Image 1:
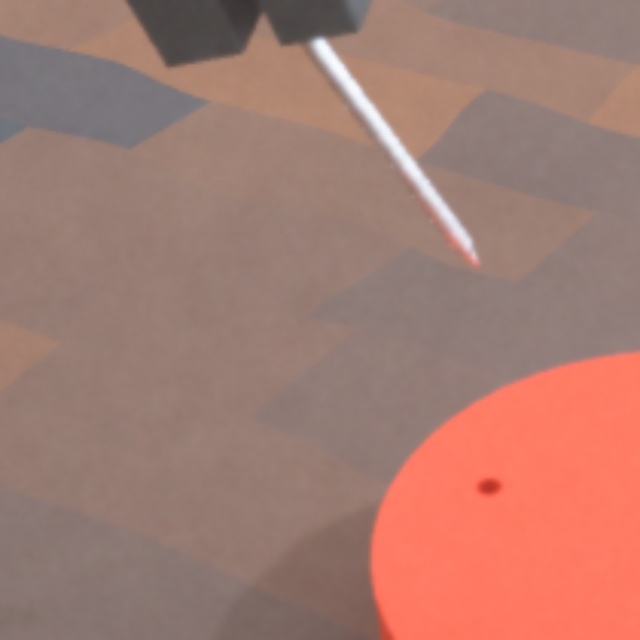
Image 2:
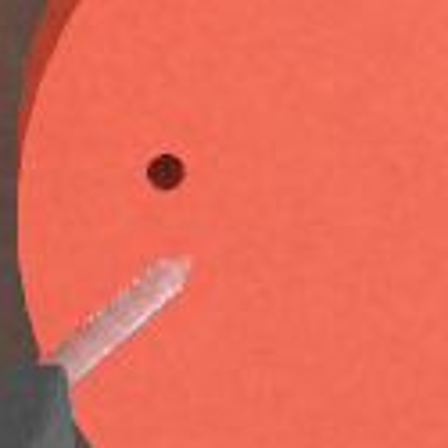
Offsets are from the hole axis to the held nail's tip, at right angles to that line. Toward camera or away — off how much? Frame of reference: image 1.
3 mm away from the camera.

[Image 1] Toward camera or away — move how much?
3 mm toward the camera.

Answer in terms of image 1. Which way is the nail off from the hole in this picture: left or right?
right

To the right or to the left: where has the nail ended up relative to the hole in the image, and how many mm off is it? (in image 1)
To the right, 1 mm

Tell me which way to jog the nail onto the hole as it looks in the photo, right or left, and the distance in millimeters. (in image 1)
Left, 1 millimeter

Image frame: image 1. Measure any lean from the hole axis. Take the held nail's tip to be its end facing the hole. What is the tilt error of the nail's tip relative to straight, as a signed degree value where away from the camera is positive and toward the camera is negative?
-5°

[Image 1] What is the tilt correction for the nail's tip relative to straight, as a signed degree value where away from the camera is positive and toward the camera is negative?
+5°

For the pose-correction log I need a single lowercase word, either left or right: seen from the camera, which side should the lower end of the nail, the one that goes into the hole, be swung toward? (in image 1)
left

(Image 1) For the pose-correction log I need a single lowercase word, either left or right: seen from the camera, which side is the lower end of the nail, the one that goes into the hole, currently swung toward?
right

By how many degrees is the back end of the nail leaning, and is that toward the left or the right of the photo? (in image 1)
29°, toward the left.
